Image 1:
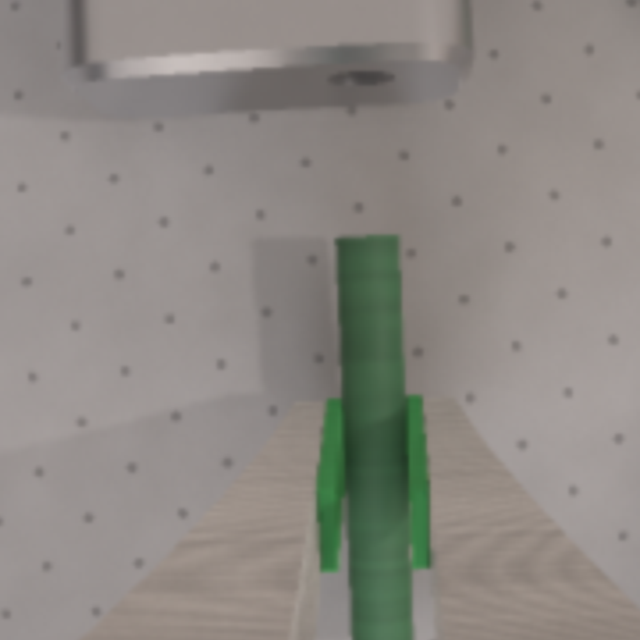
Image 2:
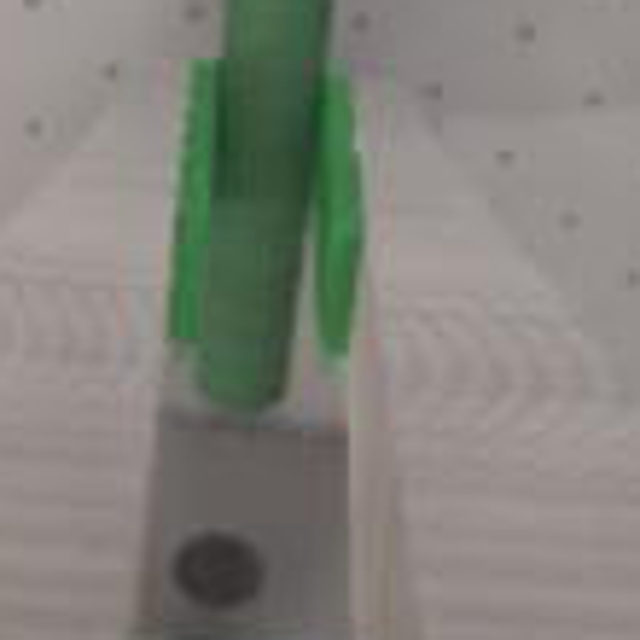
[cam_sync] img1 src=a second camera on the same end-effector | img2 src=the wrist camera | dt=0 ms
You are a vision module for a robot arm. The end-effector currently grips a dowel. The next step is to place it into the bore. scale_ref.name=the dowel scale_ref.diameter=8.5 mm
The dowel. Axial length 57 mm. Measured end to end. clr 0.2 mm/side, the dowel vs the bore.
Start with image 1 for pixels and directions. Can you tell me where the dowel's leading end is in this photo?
[367, 236]
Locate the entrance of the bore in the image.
[360, 78]
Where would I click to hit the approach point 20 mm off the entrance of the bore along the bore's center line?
[367, 233]
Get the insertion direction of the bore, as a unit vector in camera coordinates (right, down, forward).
[-0.04, -1.00, -0.02]
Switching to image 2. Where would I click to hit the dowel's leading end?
[240, 381]
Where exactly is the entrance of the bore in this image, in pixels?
[218, 569]
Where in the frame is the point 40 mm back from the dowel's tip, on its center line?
[278, 6]
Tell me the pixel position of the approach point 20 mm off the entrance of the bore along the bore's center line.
[235, 429]
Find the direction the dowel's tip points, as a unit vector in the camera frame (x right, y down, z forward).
[-0.03, 0.82, 0.58]
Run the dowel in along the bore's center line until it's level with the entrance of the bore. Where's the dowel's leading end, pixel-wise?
[224, 520]
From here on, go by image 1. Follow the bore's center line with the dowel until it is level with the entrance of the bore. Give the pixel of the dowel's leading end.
[360, 88]
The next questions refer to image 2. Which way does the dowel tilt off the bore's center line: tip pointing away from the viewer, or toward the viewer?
toward
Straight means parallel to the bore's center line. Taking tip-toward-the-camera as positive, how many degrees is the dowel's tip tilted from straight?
3 degrees
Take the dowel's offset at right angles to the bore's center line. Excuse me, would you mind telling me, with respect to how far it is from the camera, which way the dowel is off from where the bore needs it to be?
Too far from the camera
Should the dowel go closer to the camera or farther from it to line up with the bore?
Closer
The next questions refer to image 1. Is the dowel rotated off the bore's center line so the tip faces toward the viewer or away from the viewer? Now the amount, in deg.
toward, 3°
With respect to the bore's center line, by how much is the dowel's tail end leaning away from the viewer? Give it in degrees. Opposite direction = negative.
3
